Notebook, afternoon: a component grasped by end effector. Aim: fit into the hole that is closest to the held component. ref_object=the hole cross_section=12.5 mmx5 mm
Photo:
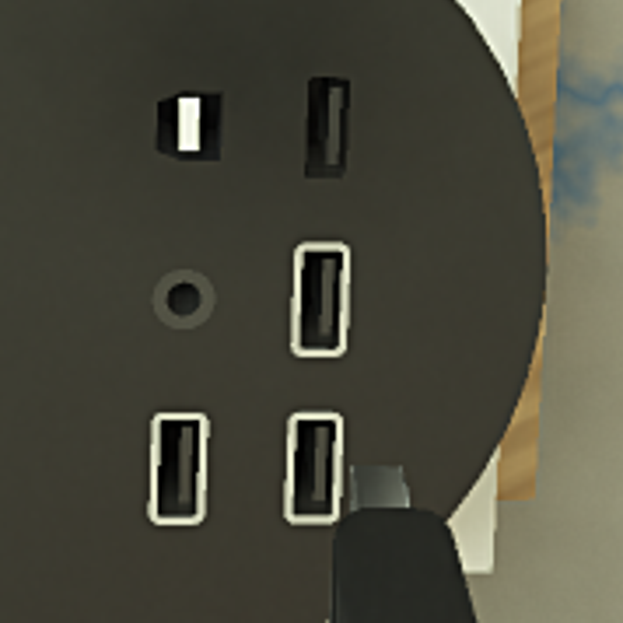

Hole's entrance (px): [320, 299]
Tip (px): [374, 531]
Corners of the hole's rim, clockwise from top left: [302, 250], [342, 250], [338, 349], [298, 349]
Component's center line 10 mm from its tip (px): [386, 602]
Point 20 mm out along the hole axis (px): [340, 385]
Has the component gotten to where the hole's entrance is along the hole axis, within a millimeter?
No
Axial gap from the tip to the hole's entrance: 44.8 mm
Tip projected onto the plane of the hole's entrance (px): [320, 299]
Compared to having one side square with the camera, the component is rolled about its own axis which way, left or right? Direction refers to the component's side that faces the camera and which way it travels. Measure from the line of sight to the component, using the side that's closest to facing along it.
Right
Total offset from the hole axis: 0.0 mm
